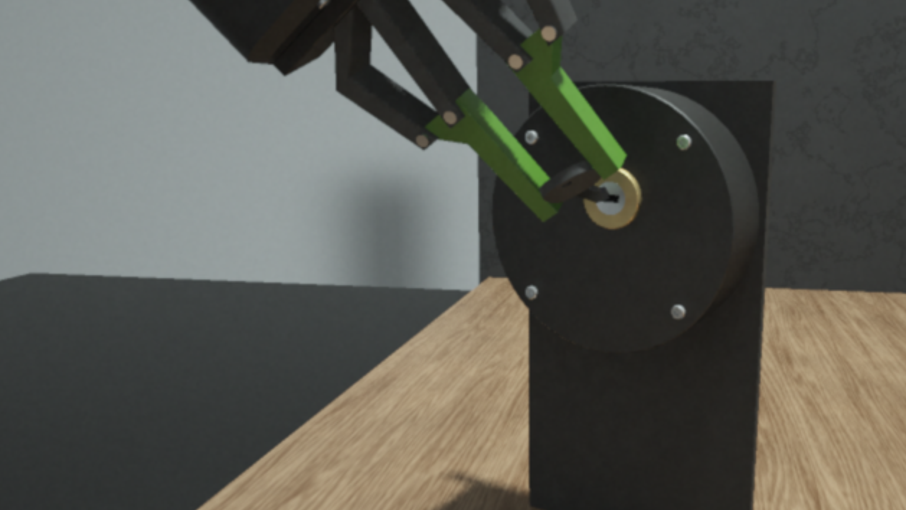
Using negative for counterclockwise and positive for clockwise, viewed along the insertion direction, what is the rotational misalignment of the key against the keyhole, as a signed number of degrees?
-34°
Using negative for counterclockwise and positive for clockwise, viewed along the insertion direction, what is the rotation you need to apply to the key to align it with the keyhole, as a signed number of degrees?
+34°
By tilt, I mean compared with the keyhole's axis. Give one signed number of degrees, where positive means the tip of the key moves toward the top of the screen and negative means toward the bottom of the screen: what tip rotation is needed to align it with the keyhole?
10
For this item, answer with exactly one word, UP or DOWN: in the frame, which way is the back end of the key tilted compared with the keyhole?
UP
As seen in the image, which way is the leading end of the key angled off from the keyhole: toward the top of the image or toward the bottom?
bottom
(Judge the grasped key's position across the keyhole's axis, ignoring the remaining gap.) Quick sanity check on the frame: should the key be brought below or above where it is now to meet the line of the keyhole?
Below
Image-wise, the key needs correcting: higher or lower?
Lower
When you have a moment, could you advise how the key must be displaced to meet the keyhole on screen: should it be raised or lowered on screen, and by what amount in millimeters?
Lowered, 1.1 mm
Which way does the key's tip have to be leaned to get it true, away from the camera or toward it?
Toward
